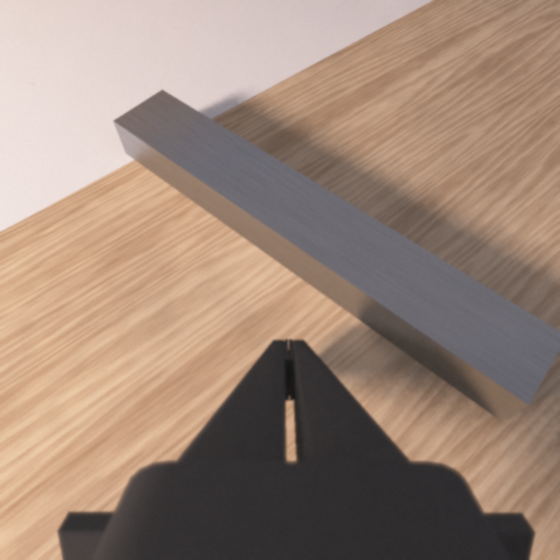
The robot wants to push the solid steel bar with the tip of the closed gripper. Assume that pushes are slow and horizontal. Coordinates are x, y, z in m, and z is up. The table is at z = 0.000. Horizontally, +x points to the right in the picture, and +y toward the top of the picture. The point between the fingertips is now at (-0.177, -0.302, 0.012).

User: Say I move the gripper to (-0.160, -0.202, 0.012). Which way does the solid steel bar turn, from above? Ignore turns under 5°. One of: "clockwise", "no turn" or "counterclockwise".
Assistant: counterclockwise

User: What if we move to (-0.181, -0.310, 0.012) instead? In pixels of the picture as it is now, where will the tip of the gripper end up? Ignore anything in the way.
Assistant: (280, 375)
